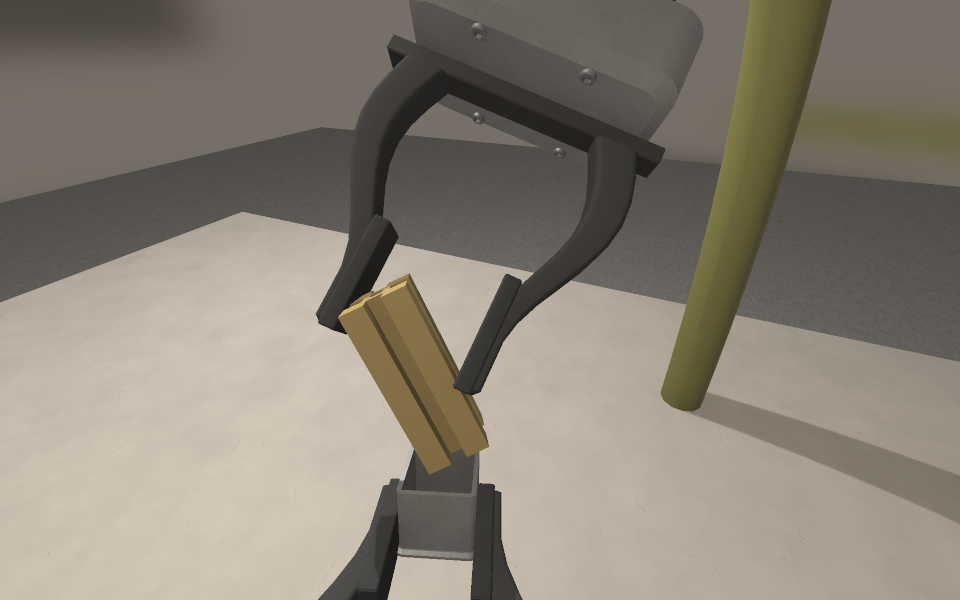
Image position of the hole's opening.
(441, 468)

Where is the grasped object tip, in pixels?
(457, 442)

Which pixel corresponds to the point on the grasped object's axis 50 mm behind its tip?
(384, 308)

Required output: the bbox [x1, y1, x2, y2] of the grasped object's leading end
[429, 414, 489, 474]

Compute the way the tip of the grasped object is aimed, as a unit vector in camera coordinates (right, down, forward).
[0.41, 0.87, 0.27]

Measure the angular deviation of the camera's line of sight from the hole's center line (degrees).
51°

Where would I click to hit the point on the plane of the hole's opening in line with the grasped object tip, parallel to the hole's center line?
(457, 462)

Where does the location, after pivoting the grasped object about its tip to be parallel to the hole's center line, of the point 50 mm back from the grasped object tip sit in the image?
(458, 294)

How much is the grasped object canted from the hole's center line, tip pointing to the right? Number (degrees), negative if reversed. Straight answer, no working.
25

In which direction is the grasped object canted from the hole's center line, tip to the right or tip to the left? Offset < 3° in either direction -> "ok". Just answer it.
Right

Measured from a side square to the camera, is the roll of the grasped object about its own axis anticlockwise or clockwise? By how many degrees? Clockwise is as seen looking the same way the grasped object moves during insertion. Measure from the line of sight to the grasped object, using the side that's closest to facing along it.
Clockwise, 12°

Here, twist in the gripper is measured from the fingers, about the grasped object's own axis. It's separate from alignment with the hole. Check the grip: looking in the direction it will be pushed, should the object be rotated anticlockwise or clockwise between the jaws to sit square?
It should be rotated clockwise between the jaws.

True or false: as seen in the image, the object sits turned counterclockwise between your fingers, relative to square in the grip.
True

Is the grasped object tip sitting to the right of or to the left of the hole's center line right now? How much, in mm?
Right, 5.3 mm

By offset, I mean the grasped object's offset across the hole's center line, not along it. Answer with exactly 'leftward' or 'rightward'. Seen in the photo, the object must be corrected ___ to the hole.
leftward

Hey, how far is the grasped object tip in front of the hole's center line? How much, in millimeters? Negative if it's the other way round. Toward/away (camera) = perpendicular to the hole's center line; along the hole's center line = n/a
-2.6

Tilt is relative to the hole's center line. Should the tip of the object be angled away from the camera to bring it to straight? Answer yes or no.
yes

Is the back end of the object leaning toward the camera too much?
No

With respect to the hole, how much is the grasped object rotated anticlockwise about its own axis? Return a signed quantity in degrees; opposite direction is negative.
10

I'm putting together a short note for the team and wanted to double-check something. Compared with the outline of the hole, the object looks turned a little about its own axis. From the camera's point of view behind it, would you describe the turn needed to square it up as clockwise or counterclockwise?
Clockwise
